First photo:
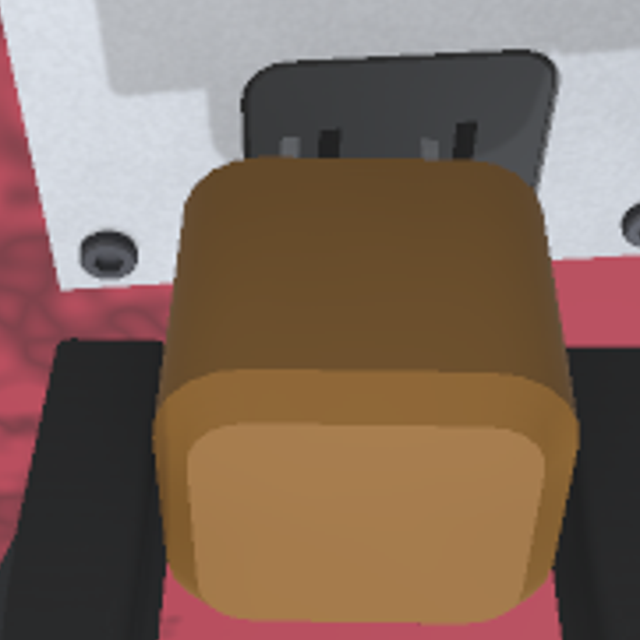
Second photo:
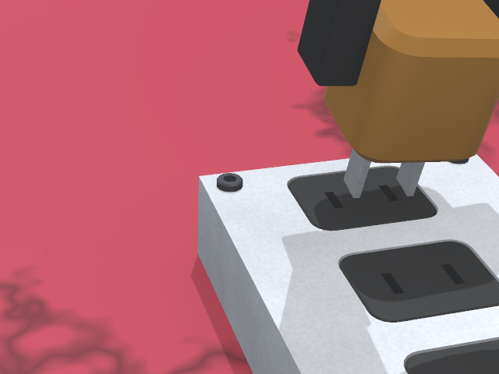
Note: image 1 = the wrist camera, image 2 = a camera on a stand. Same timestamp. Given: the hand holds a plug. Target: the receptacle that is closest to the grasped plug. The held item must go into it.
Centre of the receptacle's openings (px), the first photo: (396, 152)
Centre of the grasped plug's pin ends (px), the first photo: (358, 165)
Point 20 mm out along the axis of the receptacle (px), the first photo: (425, 316)
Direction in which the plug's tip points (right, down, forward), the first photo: [0.02, -0.72, 0.69]
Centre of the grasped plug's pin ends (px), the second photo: (377, 189)
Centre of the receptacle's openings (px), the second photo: (361, 196)
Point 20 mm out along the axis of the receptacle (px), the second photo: (370, 113)
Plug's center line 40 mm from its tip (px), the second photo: (430, 29)
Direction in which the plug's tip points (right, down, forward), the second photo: [-0.19, 0.78, 0.60]
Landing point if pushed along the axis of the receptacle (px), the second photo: (377, 194)
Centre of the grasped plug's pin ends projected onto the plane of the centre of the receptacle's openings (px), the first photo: (357, 155)
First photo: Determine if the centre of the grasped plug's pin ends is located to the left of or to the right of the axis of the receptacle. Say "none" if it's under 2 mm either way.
Left
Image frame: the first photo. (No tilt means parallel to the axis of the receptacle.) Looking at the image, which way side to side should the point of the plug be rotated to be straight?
Left
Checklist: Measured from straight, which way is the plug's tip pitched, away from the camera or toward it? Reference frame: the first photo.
The tip is pitched 10° away from the camera.
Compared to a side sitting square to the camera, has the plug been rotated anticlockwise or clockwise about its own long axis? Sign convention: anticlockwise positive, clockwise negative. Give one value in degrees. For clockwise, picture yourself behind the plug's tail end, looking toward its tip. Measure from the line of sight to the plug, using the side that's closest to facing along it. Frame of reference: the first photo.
-2
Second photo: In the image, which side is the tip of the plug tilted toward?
Left
